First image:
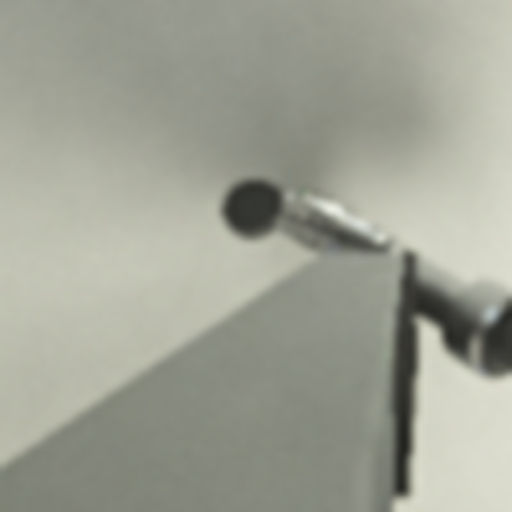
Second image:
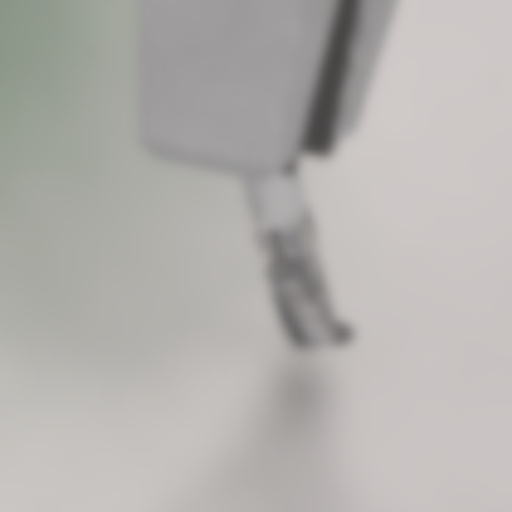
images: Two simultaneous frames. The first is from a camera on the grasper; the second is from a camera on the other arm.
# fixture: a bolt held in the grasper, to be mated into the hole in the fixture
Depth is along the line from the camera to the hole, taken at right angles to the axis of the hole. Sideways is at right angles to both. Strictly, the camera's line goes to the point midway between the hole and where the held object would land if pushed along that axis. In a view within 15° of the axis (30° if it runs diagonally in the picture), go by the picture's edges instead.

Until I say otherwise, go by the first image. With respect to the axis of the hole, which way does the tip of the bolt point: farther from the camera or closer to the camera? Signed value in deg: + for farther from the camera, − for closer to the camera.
-17
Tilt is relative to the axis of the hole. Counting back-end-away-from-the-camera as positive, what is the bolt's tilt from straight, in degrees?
17 degrees
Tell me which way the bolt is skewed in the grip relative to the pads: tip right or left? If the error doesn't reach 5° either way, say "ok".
left
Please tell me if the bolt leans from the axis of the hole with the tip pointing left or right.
left
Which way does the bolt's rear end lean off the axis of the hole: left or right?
right
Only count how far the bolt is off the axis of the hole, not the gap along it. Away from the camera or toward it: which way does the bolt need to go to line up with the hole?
toward
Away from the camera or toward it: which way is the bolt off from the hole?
away
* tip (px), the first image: (299, 212)
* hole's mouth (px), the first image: (253, 209)
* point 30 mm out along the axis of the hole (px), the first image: (358, 423)
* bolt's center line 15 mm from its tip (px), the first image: (469, 316)
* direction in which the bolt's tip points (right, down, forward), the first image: [-0.62, -0.29, 0.73]
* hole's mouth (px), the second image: (321, 332)
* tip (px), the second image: (309, 331)
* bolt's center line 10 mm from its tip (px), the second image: (275, 195)
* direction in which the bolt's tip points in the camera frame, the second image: [0.15, 0.68, 0.71]
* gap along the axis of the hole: 1.1 mm
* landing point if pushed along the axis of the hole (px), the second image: (308, 350)
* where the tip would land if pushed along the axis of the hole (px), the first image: (296, 206)
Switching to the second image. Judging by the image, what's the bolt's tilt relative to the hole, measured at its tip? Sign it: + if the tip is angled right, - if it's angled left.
12°
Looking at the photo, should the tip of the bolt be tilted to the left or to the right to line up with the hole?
To the left.
